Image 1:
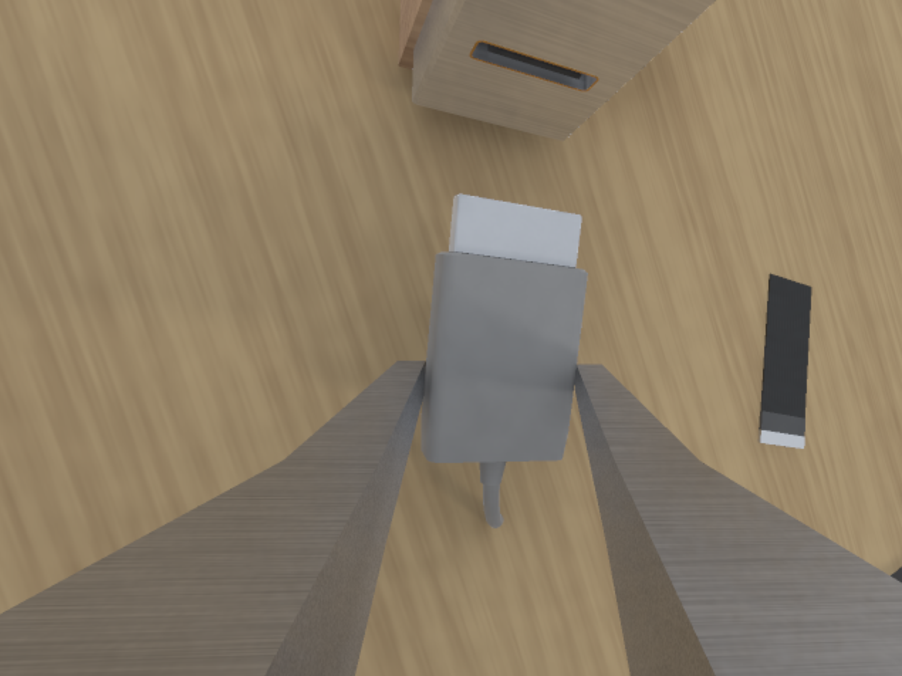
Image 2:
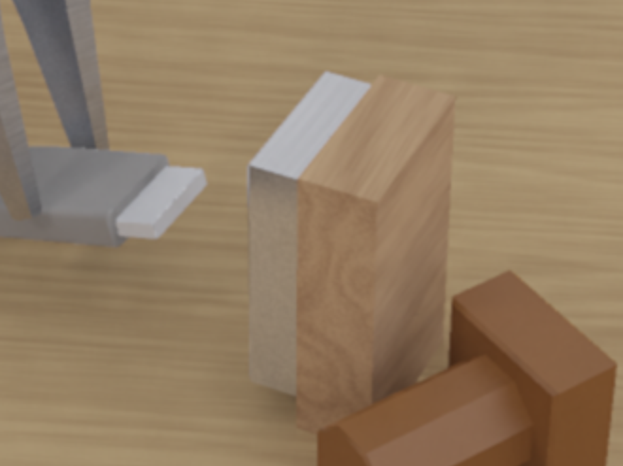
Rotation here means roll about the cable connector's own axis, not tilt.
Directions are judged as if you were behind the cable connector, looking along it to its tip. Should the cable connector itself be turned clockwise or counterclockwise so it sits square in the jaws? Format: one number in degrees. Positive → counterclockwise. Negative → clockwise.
+17.8
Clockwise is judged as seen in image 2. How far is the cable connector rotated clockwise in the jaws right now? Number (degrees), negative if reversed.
-17.8
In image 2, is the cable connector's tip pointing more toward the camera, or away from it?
Toward
